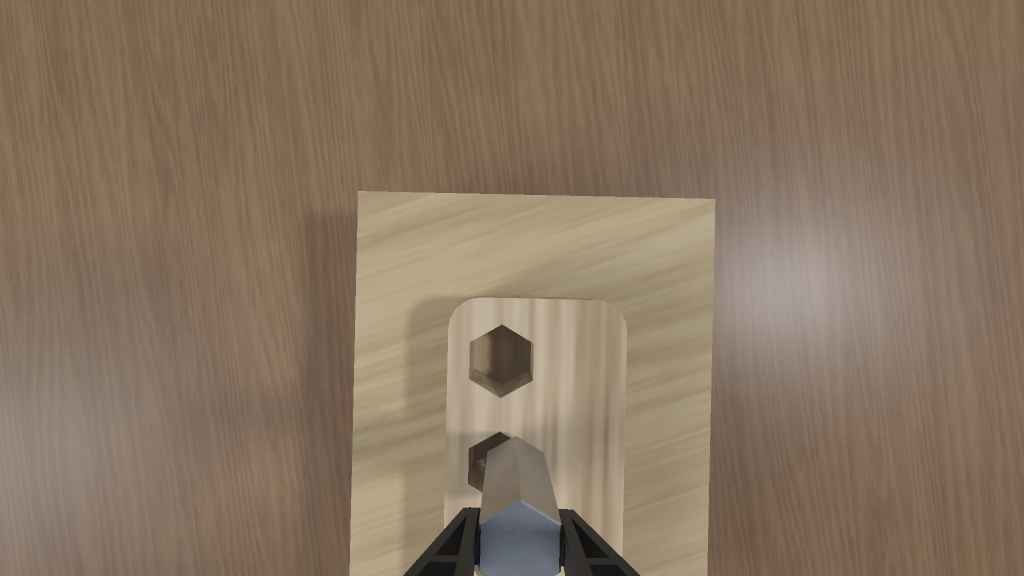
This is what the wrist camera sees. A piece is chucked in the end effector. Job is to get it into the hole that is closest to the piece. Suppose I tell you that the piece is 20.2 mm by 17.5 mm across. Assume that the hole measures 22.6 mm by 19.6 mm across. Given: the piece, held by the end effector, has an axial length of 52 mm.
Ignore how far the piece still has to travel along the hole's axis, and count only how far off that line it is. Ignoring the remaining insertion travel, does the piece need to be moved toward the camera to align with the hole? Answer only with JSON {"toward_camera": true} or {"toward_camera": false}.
{"toward_camera": false}
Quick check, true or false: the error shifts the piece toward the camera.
True
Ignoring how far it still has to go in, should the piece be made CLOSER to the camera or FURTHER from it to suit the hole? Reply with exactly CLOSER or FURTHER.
FURTHER
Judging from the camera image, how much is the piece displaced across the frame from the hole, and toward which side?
5.1 mm toward the right
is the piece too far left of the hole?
no
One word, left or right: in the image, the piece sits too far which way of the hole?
right
